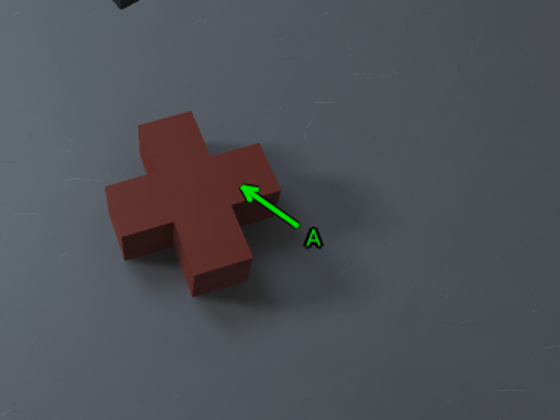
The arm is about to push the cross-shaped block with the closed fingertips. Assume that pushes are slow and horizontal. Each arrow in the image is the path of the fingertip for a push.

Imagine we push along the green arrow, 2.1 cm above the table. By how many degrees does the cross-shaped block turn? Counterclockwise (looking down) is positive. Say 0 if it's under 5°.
20

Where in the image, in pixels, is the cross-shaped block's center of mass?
(191, 202)

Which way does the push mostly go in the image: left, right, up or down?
left

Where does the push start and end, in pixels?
From (296, 225) to (243, 187)
